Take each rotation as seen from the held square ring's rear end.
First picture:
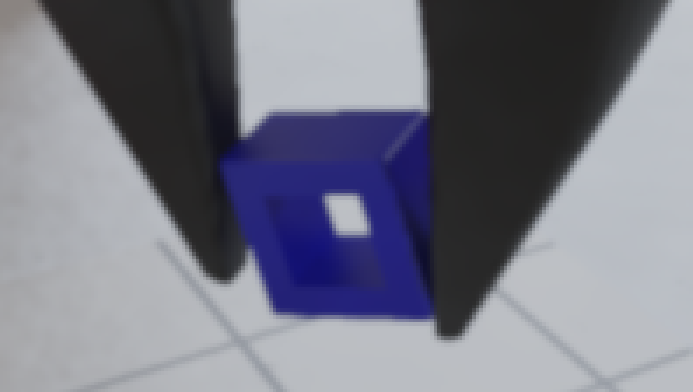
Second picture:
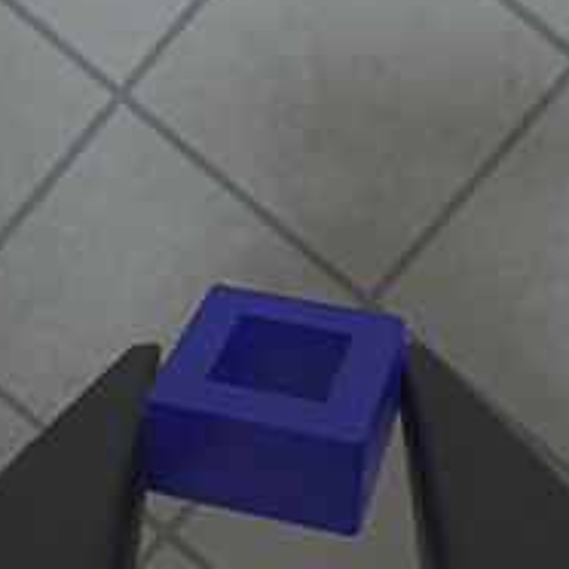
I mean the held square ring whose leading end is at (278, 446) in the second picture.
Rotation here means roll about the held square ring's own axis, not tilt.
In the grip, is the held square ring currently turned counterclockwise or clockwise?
clockwise

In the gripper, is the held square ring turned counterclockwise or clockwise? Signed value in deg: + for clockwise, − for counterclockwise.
16
